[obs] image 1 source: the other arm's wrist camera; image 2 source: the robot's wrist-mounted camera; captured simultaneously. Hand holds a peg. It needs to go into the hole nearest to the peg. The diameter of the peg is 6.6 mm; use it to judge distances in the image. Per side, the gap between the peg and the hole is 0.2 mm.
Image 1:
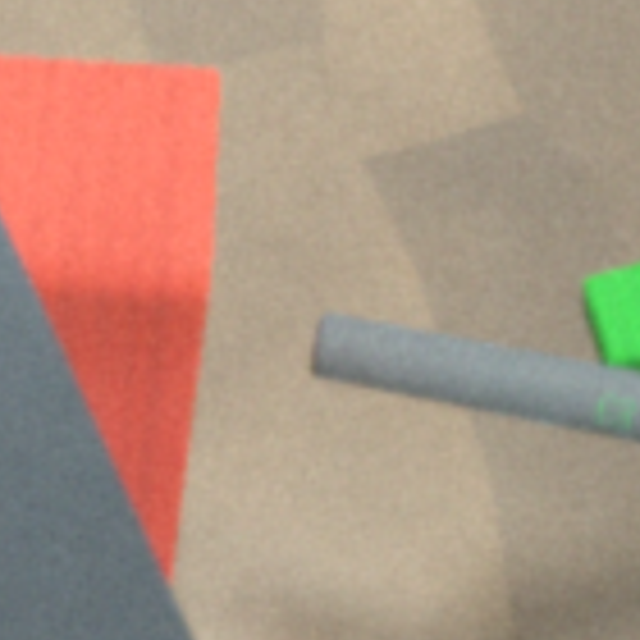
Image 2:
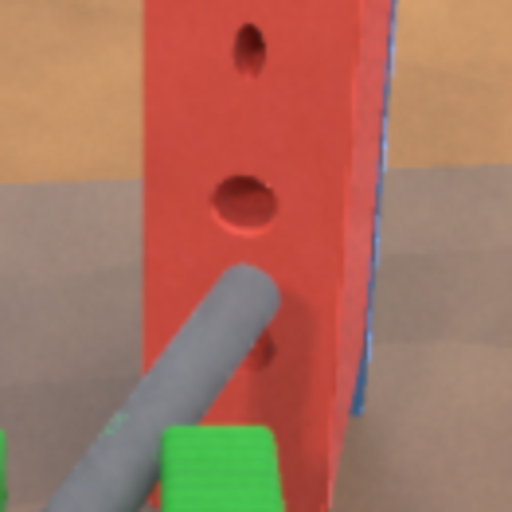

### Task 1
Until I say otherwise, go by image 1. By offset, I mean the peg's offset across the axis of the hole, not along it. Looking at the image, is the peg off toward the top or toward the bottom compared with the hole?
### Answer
It's off toward the top of the image.

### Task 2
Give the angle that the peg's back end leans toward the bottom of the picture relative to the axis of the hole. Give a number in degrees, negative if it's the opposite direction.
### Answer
+7.6

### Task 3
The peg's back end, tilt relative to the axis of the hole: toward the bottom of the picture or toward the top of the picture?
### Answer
down

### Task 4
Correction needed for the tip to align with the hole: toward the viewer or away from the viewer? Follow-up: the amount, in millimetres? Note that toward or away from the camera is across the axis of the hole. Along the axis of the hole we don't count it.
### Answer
3 mm toward

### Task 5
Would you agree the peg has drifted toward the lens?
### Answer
No

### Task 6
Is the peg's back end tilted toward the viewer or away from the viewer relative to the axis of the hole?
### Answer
toward
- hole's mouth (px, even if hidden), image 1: (192, 356)
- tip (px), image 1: (315, 343)
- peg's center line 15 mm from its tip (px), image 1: (468, 373)
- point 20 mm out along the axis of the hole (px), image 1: (401, 369)
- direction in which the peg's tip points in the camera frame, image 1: [-0.97, -0.20, 0.17]
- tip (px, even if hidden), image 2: (251, 289)
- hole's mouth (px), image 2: (243, 205)
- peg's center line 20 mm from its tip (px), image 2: (172, 398)
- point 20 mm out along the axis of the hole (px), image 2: (205, 320)
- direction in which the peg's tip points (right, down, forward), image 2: [0.41, -0.37, 0.83]
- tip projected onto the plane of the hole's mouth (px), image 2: (272, 223)
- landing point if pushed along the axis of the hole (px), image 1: (193, 336)
